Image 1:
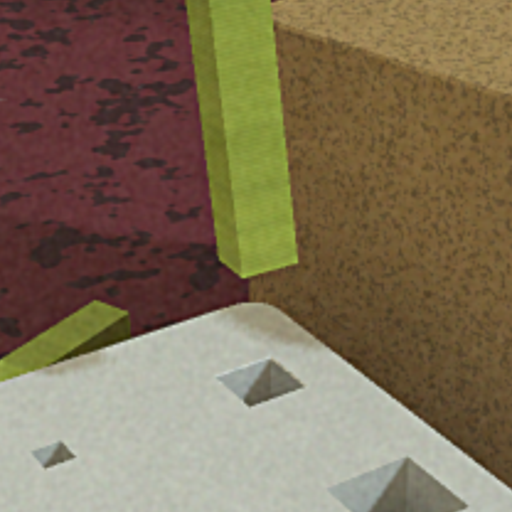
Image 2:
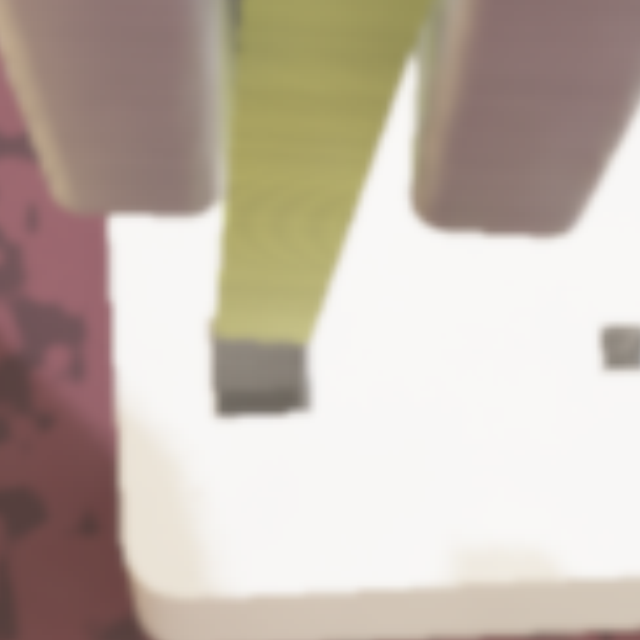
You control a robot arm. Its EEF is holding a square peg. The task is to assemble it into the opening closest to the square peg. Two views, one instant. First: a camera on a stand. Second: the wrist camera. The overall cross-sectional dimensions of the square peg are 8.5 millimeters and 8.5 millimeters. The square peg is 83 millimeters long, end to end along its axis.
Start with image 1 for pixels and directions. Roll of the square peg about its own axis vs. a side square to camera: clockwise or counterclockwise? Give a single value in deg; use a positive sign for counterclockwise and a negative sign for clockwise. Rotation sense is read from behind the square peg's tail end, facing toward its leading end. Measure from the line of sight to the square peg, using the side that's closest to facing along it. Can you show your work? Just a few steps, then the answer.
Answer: Across its leading end, its midline runs from [230, 268] to [285, 253]
Square to the camera, that would run from [228, 264] to [287, 257]
So it's rolled about 22° counterclockwise
Final answer: 22
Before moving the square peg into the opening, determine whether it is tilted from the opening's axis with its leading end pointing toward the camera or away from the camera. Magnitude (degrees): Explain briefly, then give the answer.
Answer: If it were straight, the square peg would be seen about 62° from end-on
It's seen about 67° from end-on
Its tail end leans 67 - 62 = 5° away from the camera, so its leading end points toward the camera
Final answer: toward, 5 degrees
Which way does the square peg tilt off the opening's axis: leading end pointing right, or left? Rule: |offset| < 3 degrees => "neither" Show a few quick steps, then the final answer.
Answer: Leading end at [258, 261]
30 mm back along its center line: [233, 53]
If it were straight, that would be at [252, 59]
The difference has a component of 18.4 px left
At about 7.58 px/mm, that's 18.4 / 7.58 = 2.4 mm
Its tail end leans asin(2.4 / 30) = 5° that way, so its leading end points right
Final answer: right
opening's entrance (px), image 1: [260, 380]
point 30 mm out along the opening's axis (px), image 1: [255, 198]
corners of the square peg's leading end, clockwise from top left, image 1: [218, 259], [272, 244], [298, 262], [242, 278]
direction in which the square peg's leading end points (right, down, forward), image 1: [0.12, 0.90, 0.42]
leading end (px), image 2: [265, 289]
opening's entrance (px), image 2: [261, 367]
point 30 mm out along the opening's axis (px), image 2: [268, 251]
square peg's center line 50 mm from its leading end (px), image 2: [302, 107]
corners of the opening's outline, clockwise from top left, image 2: [207, 320], [309, 314], [315, 414], [212, 419]
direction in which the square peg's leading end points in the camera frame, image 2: [0.01, 0.06, 1.00]
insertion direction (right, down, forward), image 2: [0.03, 0.19, 0.98]
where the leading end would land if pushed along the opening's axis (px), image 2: [261, 363]
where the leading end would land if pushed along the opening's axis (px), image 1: [261, 381]
